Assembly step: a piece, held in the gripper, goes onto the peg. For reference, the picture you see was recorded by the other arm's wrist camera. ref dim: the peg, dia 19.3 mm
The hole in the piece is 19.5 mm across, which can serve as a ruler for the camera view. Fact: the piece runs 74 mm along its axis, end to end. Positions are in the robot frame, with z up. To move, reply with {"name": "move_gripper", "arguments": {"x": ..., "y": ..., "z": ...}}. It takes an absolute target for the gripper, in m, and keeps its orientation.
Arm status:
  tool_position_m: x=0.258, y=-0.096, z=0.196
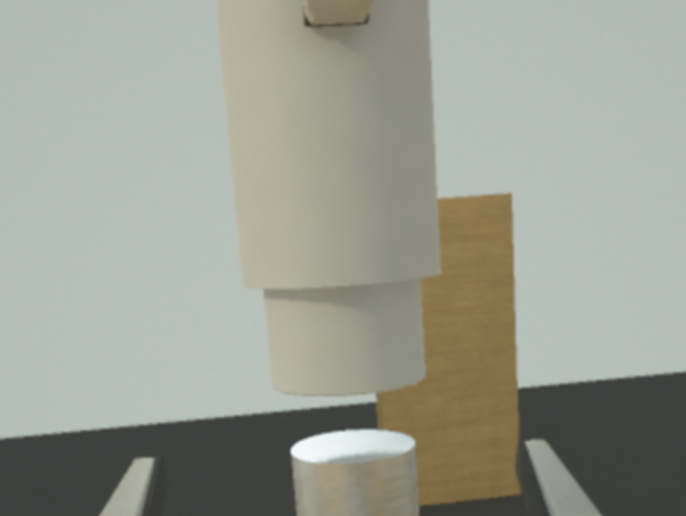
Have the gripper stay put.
{"name": "move_gripper", "arguments": {"x": 0.258, "y": -0.096, "z": 0.196}}
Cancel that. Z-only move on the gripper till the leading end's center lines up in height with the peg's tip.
{"name": "move_gripper", "arguments": {"x": 0.258, "y": -0.096, "z": 0.186}}
